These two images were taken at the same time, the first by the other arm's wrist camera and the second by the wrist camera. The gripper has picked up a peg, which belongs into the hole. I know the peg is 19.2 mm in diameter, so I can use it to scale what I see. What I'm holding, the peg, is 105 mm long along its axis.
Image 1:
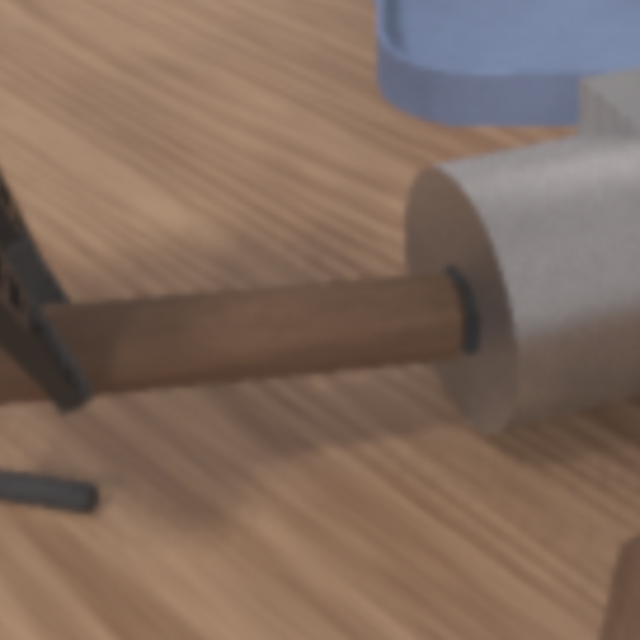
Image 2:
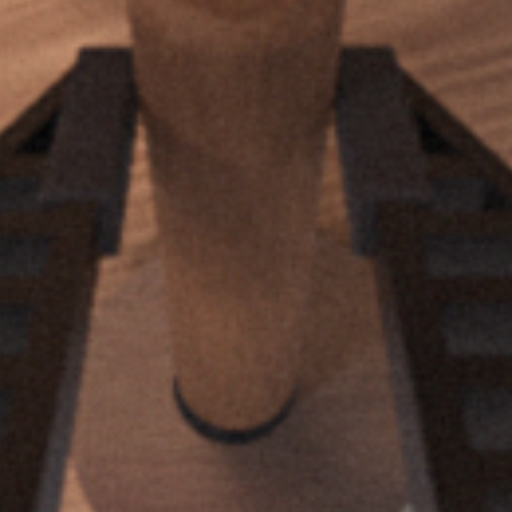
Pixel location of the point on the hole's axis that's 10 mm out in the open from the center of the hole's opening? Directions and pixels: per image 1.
[418, 320]

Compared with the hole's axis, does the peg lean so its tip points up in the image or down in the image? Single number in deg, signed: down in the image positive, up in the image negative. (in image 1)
+8.0

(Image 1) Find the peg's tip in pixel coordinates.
[455, 315]

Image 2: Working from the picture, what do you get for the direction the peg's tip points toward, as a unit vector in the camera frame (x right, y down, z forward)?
[0.00, 0.60, 0.80]

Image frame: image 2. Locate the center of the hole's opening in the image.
[235, 381]

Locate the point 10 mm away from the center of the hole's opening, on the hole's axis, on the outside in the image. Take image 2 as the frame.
[227, 354]

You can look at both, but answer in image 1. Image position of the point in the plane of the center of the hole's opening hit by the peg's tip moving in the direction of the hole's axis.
[460, 314]

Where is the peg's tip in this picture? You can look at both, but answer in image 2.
[236, 371]

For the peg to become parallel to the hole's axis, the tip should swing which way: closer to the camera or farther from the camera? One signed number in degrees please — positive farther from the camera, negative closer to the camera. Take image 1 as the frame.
+1.9

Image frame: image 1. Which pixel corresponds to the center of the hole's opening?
[460, 310]

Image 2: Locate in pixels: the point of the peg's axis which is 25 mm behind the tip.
[236, 312]

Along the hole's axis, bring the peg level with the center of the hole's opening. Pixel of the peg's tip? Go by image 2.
[237, 374]

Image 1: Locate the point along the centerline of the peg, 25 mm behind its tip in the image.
[343, 325]

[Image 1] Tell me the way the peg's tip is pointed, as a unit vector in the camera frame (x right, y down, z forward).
[0.97, -0.04, 0.26]
